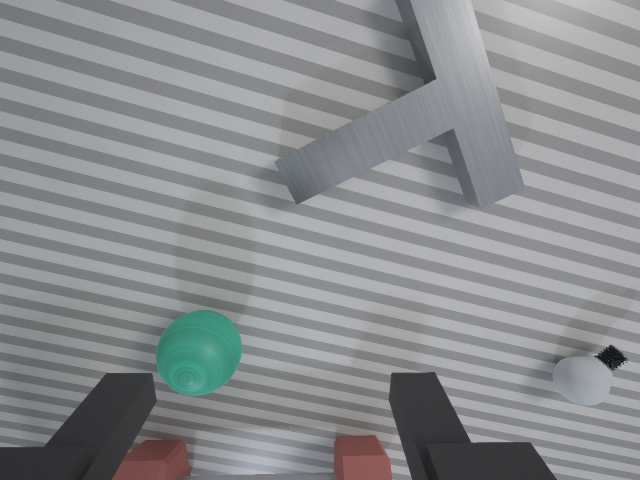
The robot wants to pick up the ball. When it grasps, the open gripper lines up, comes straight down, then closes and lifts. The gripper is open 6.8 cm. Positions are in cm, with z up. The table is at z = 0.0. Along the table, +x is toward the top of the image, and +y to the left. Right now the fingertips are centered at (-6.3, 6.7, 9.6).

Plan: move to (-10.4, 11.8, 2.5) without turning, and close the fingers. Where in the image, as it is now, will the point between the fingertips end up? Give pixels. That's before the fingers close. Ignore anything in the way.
(195, 354)

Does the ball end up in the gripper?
Yes
